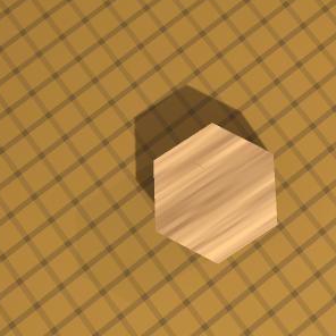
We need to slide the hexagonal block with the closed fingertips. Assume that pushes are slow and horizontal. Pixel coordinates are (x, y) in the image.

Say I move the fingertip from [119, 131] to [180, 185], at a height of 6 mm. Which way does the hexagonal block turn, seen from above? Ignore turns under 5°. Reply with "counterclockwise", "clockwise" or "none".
counterclockwise
